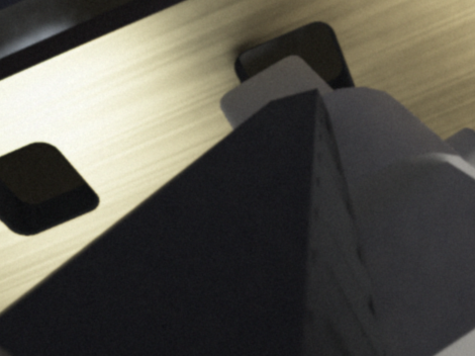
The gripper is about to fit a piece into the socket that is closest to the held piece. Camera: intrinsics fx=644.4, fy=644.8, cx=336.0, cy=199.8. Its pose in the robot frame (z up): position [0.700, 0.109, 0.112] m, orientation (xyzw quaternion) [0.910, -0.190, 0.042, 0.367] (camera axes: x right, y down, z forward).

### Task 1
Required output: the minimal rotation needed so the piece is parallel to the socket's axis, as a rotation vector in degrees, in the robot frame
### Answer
[-1, -14, 0]

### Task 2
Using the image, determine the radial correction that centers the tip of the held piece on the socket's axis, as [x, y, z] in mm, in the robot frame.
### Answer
[4.7, 0.1, 0.0]

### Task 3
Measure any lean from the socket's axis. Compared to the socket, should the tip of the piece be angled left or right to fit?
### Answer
Right.

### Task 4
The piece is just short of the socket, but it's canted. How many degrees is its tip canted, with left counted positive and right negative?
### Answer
+14°

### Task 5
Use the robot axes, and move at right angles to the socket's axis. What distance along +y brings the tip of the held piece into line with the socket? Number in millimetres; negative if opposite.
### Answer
0.1

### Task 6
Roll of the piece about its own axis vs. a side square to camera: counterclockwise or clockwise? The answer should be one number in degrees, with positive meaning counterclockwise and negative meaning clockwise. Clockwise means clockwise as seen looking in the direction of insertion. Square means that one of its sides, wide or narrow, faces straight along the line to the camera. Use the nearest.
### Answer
-10

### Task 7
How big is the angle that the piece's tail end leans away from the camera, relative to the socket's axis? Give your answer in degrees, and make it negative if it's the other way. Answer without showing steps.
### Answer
-1

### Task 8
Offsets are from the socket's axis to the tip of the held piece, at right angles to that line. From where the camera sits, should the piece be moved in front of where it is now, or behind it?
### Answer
in front

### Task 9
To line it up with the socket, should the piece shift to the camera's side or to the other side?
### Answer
the camera's side

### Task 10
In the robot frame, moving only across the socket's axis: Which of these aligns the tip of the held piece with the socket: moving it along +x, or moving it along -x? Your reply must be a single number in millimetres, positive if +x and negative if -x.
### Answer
4.7

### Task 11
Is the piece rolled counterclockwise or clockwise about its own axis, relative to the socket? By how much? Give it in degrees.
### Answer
0°

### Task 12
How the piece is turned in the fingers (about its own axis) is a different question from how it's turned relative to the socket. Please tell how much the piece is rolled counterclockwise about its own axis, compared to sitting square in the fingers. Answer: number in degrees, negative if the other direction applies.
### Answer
0

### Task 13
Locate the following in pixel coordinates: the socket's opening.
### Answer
[297, 79]

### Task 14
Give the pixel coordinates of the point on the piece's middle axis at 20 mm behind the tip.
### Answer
[332, 181]

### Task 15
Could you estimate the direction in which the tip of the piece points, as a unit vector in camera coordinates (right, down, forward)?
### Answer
[-0.44, -0.55, 0.71]

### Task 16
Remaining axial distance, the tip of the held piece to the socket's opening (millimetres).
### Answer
4.5 mm

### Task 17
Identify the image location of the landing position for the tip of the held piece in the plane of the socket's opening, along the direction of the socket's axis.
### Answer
[269, 92]

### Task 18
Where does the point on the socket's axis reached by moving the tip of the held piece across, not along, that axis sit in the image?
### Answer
[302, 95]

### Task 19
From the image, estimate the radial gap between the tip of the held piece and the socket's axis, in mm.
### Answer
4.7

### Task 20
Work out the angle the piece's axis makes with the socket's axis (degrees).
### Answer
14
